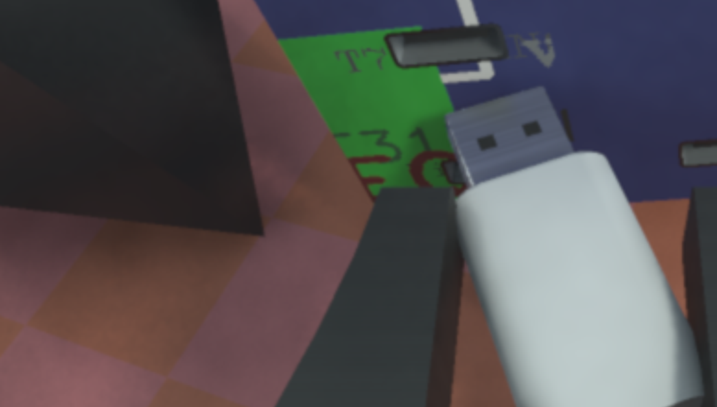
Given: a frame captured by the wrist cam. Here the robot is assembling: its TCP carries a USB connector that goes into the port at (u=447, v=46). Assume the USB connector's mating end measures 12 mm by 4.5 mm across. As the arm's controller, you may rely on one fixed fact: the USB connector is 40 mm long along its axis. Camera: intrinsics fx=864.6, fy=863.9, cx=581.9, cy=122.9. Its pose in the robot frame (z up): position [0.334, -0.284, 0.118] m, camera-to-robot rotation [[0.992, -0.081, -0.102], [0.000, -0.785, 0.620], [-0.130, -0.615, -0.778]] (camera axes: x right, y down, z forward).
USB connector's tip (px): (495, 110)
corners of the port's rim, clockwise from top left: (387, 36), (495, 26), (504, 56), (400, 65)
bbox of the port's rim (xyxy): [387, 26, 504, 65]
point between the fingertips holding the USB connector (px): (573, 215)
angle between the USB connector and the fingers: 21.6°
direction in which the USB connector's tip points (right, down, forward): [-0.37, -0.74, 0.56]
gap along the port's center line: 3.2 mm
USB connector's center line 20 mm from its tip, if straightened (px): (483, 260)
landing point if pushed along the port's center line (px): (496, 89)
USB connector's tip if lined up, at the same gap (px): (444, 67)

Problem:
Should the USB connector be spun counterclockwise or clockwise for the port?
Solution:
Counterclockwise

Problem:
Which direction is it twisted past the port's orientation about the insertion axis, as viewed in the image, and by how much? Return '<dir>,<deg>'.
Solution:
clockwise,7.5

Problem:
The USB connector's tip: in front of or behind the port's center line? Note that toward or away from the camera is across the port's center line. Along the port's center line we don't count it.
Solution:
behind

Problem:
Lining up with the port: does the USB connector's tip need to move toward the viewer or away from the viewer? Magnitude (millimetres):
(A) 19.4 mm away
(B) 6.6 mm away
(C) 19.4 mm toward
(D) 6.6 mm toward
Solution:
D

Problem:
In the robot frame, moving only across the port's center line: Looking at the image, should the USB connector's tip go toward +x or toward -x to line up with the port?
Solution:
-x

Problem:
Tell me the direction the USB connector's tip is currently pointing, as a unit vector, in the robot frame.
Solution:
[-0.36, 0.93, 0.07]

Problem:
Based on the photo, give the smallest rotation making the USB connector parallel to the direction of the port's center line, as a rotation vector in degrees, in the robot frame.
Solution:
[-4, 0, -21]

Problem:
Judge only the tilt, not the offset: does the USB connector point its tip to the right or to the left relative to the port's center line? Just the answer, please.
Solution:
left

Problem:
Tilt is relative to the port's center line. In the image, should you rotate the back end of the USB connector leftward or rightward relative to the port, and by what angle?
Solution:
Leftward, 21.5°
